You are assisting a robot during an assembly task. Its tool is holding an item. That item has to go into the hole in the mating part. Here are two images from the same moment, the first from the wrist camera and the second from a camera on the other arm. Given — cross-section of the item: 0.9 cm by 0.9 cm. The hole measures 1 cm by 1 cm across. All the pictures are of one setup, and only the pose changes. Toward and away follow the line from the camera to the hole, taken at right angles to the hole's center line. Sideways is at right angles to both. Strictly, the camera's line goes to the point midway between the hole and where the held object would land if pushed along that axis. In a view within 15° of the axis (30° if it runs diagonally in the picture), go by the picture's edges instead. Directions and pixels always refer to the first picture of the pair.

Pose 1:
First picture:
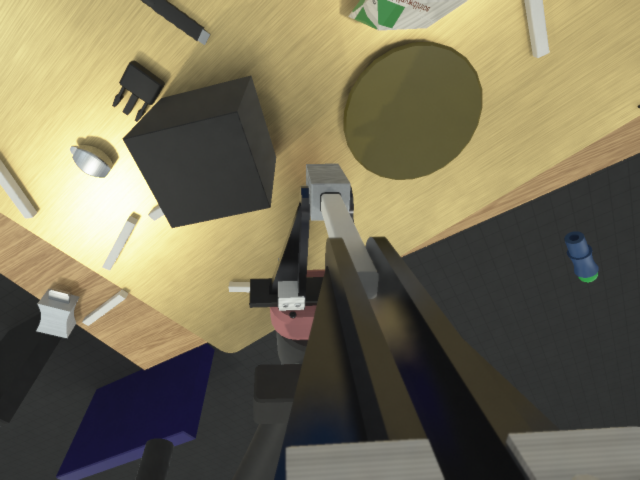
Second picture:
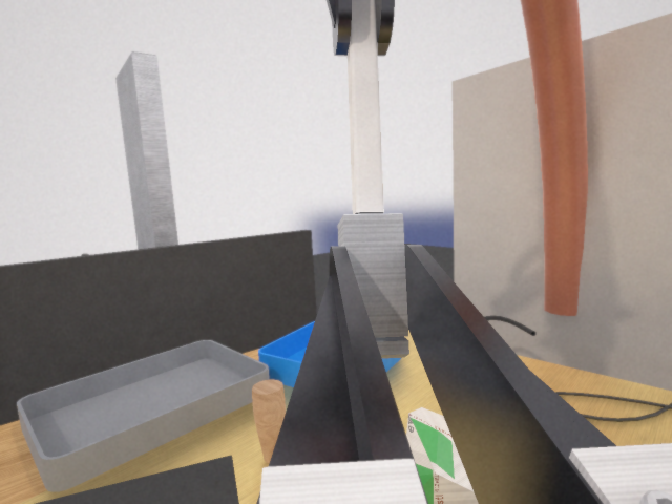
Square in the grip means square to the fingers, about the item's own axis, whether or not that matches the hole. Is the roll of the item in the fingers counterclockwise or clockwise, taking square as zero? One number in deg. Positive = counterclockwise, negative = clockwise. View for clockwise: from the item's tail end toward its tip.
0
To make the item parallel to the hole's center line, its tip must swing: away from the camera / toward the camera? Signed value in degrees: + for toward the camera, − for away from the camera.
0
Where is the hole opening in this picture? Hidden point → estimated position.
(330, 202)
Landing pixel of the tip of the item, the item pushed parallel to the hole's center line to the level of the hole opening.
(330, 202)

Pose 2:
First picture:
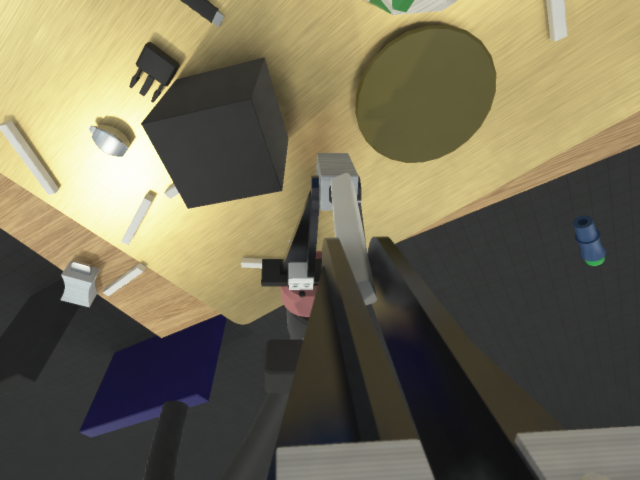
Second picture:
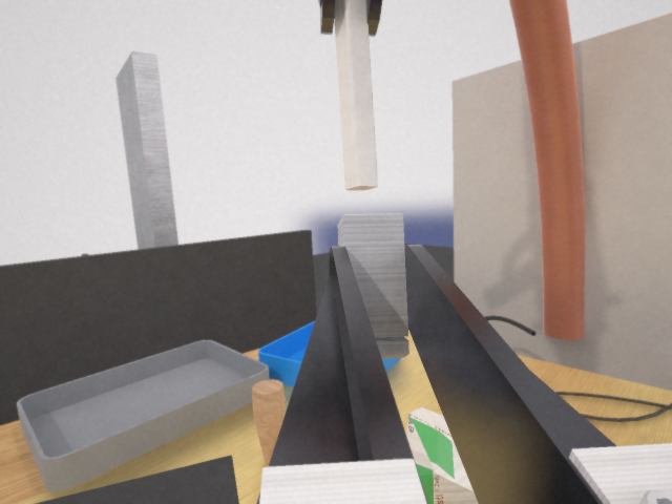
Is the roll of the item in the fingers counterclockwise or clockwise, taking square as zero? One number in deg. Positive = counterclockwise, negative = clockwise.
25
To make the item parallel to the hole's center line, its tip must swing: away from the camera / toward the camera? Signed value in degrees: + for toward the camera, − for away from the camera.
-4
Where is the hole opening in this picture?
(339, 193)
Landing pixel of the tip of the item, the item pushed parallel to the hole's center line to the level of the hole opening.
(339, 175)

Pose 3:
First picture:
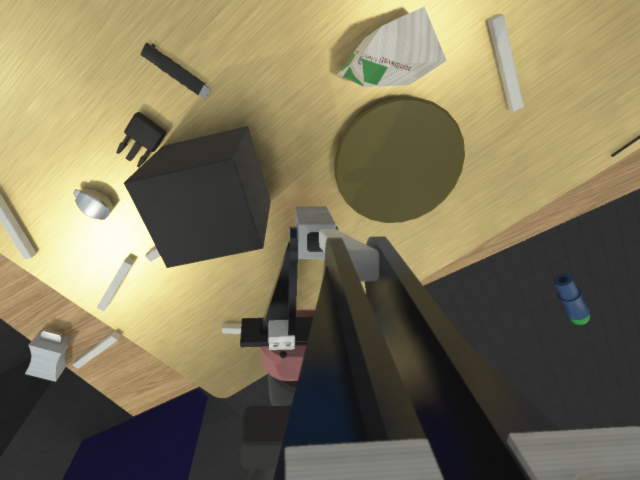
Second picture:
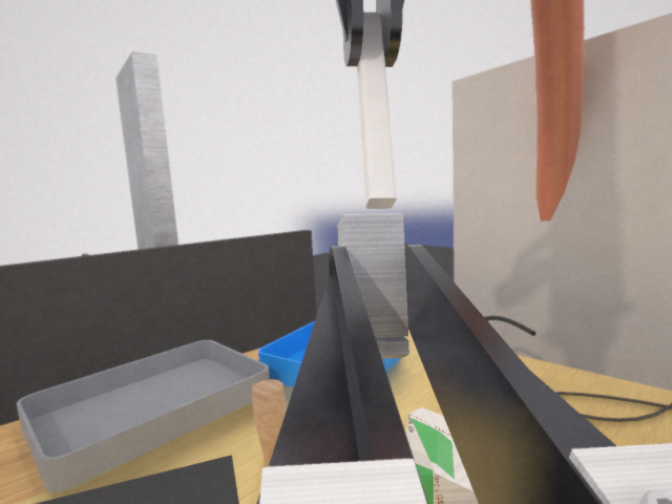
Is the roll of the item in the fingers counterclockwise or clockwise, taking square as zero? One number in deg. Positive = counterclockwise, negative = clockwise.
0
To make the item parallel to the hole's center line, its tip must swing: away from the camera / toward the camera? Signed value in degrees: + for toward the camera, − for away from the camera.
10
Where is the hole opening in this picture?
(317, 242)
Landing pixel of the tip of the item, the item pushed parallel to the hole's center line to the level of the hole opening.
(327, 235)

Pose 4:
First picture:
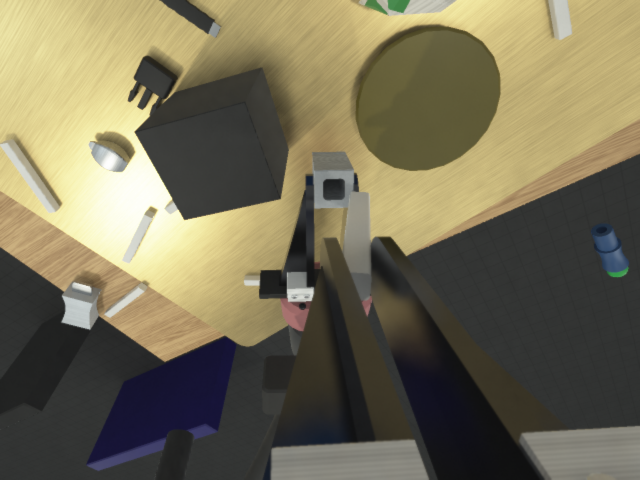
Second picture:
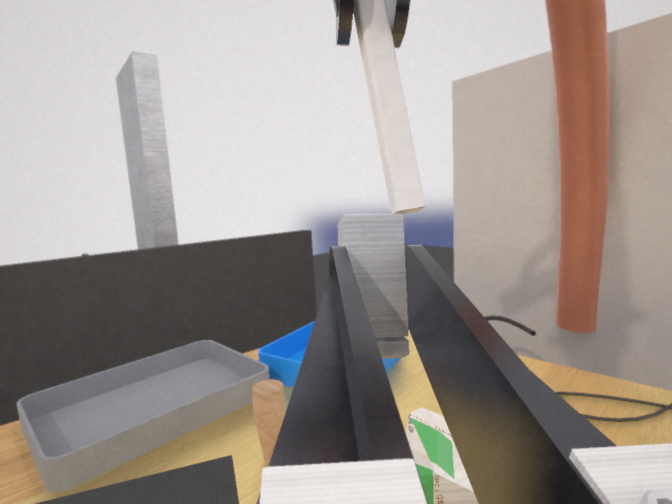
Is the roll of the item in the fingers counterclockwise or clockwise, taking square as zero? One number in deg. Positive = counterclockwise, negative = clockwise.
0
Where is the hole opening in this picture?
(334, 189)
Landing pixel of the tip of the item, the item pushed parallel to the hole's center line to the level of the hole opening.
(358, 200)

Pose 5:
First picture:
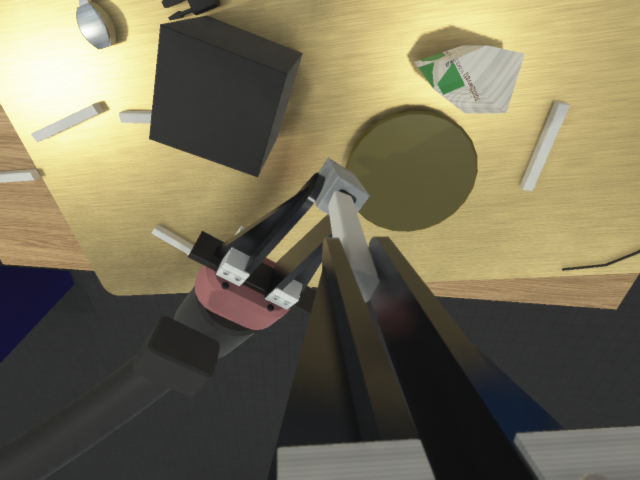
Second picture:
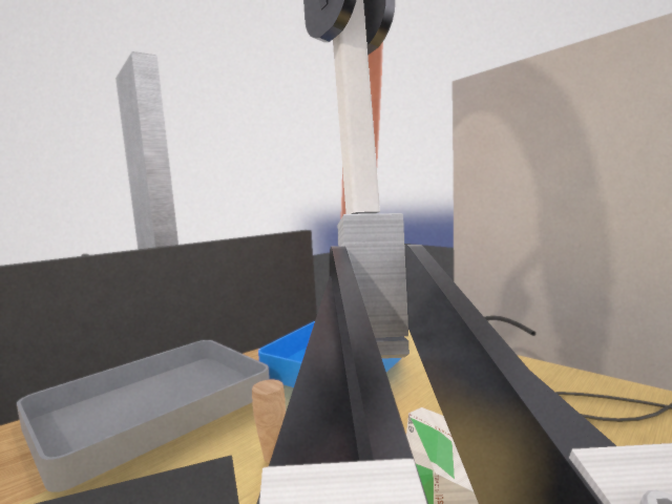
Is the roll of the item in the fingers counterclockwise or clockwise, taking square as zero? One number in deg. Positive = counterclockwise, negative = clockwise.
-21
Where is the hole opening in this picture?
(343, 202)
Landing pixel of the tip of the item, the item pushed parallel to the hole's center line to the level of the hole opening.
(339, 201)

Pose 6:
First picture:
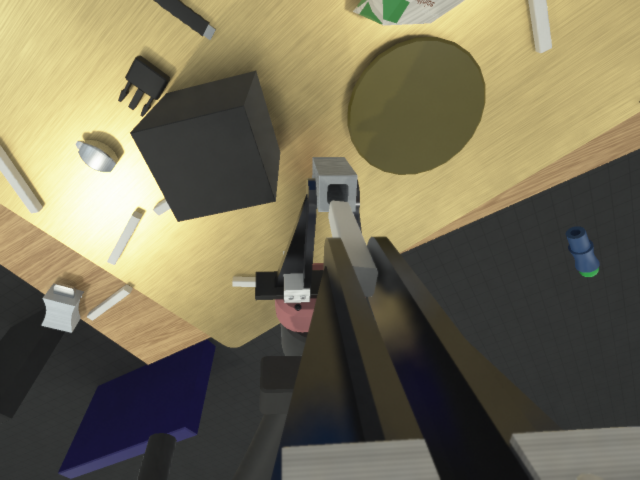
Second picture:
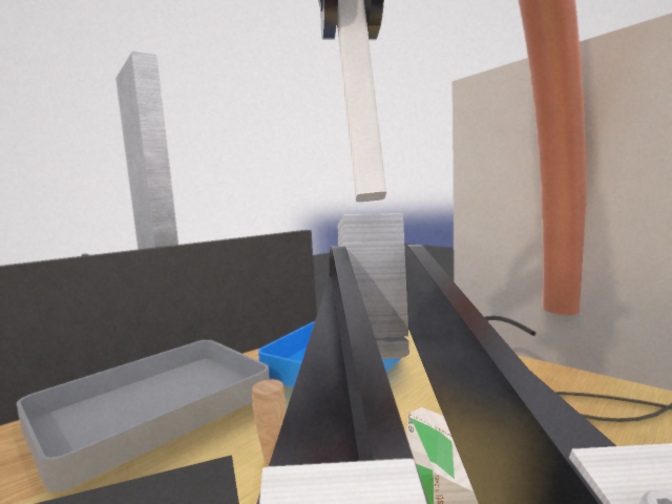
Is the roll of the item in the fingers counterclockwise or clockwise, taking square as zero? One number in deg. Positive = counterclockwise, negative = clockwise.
-6
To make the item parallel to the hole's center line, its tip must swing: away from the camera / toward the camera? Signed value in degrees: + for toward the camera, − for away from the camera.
5
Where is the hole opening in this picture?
(337, 194)
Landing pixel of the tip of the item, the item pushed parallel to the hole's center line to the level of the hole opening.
(337, 206)
